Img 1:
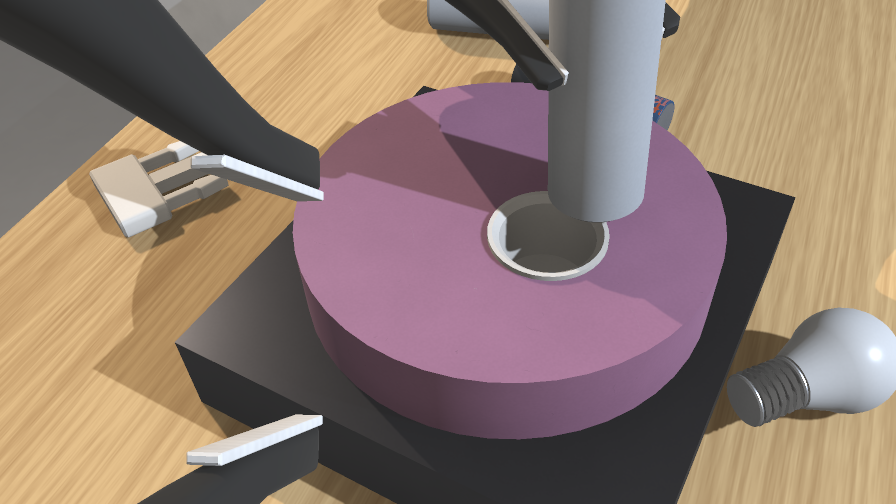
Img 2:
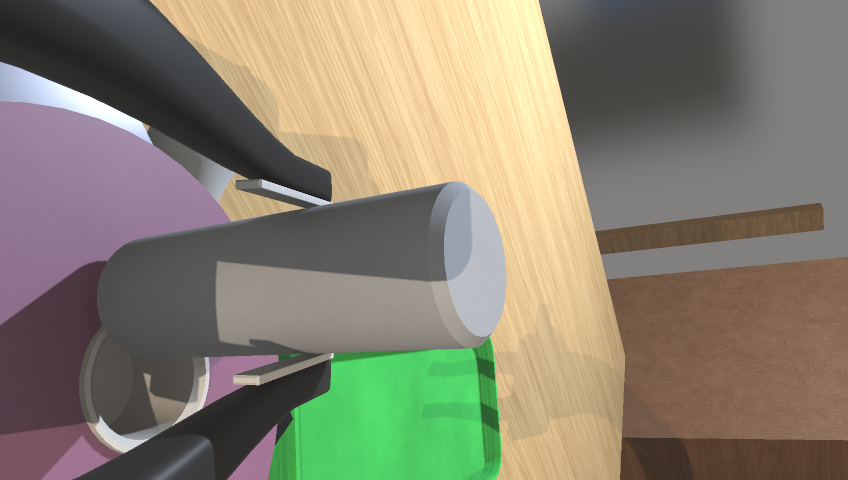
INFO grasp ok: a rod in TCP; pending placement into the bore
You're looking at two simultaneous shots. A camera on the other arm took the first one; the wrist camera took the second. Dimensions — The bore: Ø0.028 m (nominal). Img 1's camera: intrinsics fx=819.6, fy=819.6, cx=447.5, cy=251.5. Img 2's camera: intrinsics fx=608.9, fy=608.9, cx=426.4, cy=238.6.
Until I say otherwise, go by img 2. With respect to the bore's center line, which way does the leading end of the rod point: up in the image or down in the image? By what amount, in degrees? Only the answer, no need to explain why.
Up, 1 degree
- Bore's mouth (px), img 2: (153,376)
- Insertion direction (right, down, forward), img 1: [0.04, 0.69, 0.72]
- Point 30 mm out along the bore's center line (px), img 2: (254,372)
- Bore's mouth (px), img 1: (547,231)
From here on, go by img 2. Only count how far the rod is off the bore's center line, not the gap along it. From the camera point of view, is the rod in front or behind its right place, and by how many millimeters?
In front, 3.4 mm
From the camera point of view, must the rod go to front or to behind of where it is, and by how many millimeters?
To behind, 3.4 mm
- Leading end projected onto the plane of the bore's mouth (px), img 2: (140,299)
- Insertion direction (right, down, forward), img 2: [-0.90, 0.12, 0.42]
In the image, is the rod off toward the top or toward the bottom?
Top
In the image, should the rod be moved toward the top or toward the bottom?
Bottom
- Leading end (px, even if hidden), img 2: (149,297)
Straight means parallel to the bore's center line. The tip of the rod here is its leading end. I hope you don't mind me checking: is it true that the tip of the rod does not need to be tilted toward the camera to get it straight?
No
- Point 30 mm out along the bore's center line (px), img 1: (554,149)
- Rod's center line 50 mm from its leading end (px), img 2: (321,279)
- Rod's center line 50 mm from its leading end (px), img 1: (604,40)
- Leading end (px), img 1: (595,195)
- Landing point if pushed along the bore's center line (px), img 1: (594,203)
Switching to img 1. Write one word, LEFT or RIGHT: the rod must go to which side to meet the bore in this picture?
LEFT
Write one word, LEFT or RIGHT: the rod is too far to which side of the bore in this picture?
RIGHT
